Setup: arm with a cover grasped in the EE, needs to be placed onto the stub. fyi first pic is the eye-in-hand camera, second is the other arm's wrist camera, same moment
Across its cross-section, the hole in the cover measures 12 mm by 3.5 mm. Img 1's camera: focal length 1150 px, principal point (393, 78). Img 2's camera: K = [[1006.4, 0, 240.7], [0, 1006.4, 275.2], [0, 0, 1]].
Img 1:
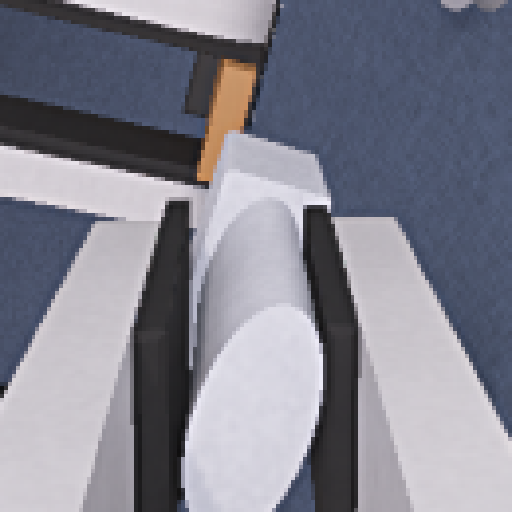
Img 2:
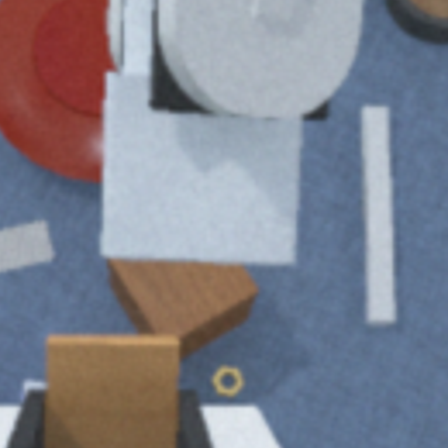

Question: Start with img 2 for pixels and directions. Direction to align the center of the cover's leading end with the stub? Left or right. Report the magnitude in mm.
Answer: 7.6 mm left
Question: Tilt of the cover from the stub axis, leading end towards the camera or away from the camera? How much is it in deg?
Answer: 1° towards
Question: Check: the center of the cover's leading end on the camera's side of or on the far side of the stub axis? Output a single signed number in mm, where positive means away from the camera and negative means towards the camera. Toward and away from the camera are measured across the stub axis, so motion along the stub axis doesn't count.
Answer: 4.2
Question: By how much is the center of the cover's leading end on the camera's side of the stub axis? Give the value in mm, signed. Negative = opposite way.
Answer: -4.2
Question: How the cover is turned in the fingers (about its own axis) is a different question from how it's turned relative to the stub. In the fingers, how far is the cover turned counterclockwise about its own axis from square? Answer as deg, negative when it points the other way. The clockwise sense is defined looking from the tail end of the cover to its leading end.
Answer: -17
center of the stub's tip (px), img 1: (226, 126)
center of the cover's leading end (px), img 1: (246, 228)
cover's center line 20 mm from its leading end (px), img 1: (248, 301)
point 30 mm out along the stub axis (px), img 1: (220, 201)
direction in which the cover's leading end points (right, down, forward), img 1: [-0.14, -0.15, 0.98]
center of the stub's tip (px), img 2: (113, 339)
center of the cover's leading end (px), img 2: (198, 256)
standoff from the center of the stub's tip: 7.3 mm
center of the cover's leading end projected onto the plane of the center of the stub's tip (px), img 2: (195, 332)
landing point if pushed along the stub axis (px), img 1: (245, 209)
